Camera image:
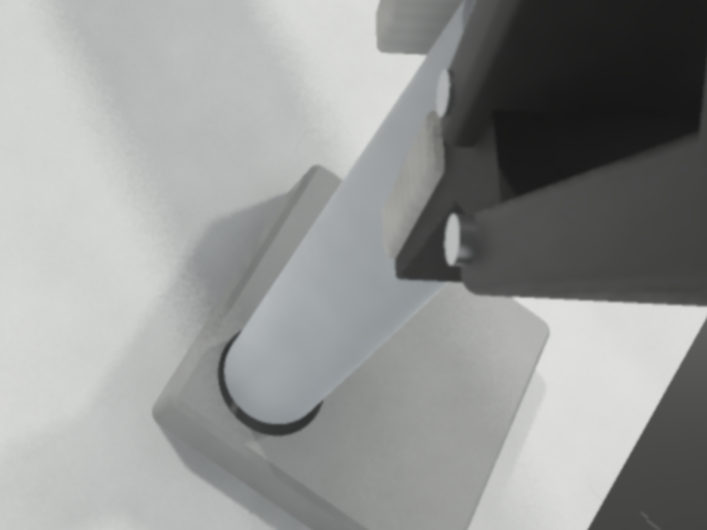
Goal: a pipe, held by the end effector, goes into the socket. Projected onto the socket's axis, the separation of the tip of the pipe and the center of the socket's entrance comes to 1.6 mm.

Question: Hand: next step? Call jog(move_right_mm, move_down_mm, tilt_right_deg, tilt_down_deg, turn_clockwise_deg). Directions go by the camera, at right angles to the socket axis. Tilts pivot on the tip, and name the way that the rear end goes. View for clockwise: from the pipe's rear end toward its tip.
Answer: jog(0.2, 0.6, 6, 3, 0)
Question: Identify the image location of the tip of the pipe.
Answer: [273, 374]
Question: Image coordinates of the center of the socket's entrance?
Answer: [272, 378]
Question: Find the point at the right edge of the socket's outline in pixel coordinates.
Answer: [325, 382]
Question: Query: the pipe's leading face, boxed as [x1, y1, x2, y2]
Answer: [224, 327, 322, 423]
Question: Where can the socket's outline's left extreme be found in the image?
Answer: [217, 374]
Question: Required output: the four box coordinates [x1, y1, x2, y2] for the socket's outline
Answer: [218, 323, 325, 435]
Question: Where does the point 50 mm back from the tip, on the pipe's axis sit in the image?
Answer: [341, 294]
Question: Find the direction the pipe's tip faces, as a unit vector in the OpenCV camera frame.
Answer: [-0.16, 0.41, 0.90]
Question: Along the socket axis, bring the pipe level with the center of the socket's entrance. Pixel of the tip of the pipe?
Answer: [271, 376]
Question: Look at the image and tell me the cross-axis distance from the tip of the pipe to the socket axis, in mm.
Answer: 1 mm
